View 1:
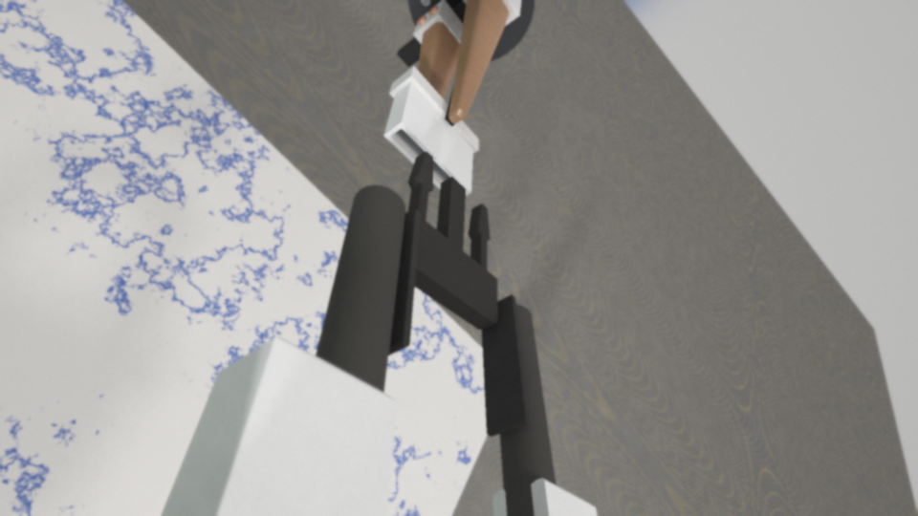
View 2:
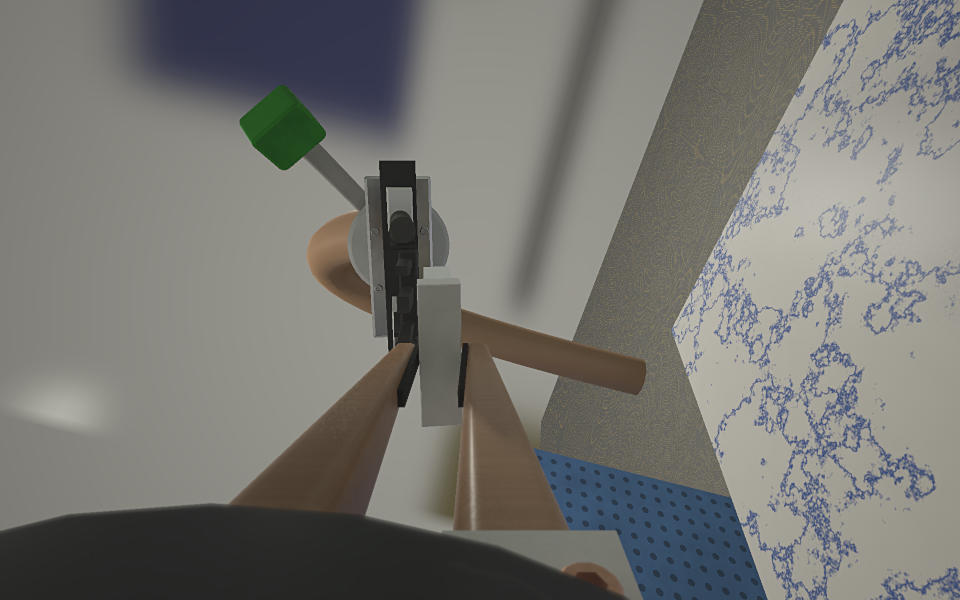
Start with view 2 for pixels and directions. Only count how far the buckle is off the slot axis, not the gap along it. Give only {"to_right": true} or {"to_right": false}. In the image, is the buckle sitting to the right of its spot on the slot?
{"to_right": false}

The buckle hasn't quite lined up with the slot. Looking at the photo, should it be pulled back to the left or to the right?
It should be pulled back to the right.

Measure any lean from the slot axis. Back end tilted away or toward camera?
away

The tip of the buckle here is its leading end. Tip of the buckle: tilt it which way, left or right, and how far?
3° to the right

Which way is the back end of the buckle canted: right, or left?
It's canted right.

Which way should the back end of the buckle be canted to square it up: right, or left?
It should be canted left.
